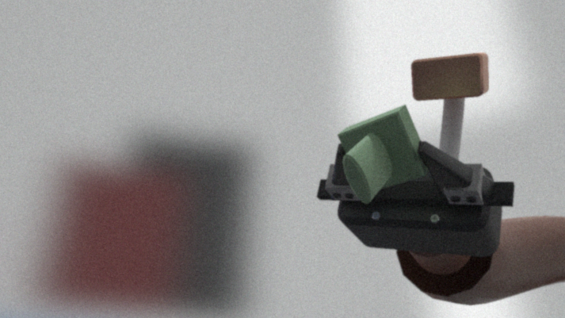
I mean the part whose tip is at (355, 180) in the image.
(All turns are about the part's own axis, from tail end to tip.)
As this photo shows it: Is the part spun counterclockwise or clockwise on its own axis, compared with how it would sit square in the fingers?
counterclockwise

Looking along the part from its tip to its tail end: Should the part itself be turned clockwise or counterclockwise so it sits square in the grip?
clockwise
